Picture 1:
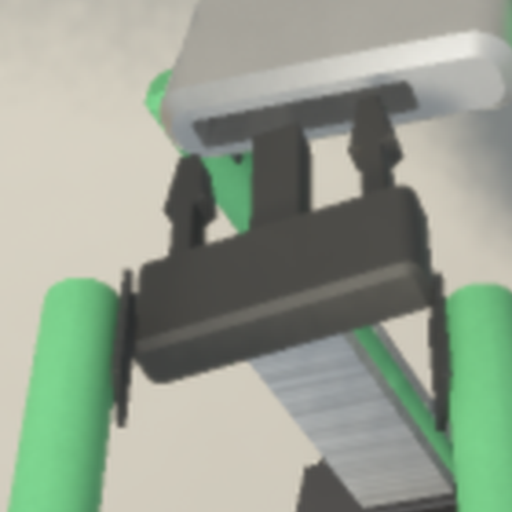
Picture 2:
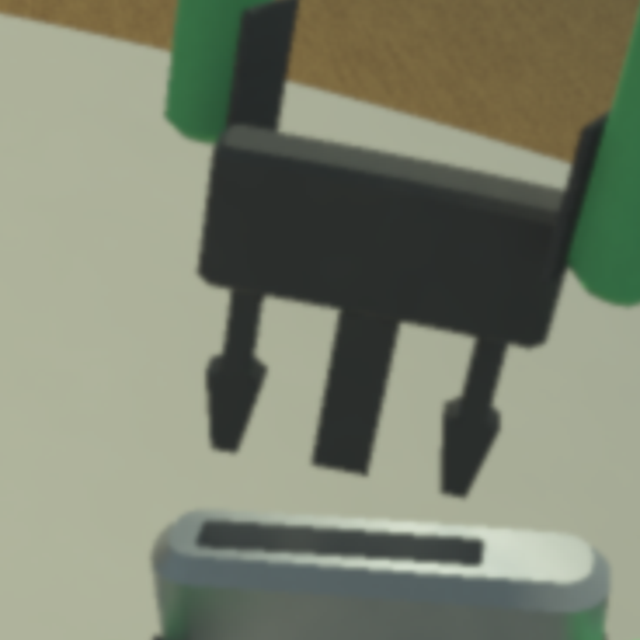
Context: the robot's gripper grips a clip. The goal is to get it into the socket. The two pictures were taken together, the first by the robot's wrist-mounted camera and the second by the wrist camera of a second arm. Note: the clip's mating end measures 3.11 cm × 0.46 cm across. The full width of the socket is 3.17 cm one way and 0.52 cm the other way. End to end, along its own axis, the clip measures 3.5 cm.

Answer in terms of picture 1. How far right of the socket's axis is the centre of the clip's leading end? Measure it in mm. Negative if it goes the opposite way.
-1.8
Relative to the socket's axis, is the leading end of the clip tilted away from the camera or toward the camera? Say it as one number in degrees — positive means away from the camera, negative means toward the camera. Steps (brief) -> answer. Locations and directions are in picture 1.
Leading end at x=282, y=139
30 mm back along its center line: x=279, y=301
If it were straight, that would be at x=237, y=311
The difference has a component of 17.8 px toward the camera
At about 5.75 px/mm, that's 17.8 / 5.75 = 3.1 mm
Its back end leans asin(3.1 / 30) = 6° that way, so its leading end points away from the camera
Answer: 6
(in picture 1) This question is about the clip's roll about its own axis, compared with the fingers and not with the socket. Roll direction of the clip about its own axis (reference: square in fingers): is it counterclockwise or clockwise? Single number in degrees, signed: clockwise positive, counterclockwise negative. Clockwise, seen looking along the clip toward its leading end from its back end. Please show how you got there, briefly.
Across its leading end, its midline runs from x=183, y=172 to x=384, y=106
Square in the fingers, that would run from x=173, y=138 to x=391, y=141
So it's rolled about 23° counterclockwise
Answer: -23
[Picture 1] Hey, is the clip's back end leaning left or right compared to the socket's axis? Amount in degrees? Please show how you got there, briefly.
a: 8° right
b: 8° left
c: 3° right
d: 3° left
Leading end at x=282, y=139
30 mm back along its center line: x=279, y=301
If it were straight, that would be at x=237, y=311
The difference has a component of 38.4 px right
At about 8.78 px/mm, that's 38.4 / 8.78 = 4.4 mm
Its back end leans asin(4.4 / 30) = 8° that way, so its leading end points left
Answer: a
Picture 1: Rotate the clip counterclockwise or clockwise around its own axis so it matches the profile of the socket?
clockwise
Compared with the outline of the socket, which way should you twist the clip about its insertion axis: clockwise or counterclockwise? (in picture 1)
Twist it clockwise.
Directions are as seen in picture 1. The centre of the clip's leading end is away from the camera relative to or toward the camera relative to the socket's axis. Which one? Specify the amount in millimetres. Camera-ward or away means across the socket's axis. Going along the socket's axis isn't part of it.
2.6 mm toward
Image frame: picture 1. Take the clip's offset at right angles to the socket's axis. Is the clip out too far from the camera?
No
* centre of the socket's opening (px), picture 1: x=303, y=115
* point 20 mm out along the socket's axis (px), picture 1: x=276, y=218
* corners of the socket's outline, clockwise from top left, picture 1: x=189, y=121, x=409, y=79, x=421, y=109, x=204, y=149
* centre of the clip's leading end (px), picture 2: x=340, y=461
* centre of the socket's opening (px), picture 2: x=339, y=542
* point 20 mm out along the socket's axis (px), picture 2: x=335, y=386
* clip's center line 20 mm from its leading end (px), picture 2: x=373, y=301
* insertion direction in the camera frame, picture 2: [0.00, 0.72, 0.69]
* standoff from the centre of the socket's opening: 8.6 mm
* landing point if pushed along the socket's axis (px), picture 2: x=342, y=524
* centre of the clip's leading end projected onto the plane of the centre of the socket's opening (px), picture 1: x=293, y=97
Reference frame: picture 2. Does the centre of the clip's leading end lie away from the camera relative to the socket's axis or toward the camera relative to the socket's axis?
away
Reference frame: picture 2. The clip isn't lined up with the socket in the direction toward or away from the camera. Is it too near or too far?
Too far
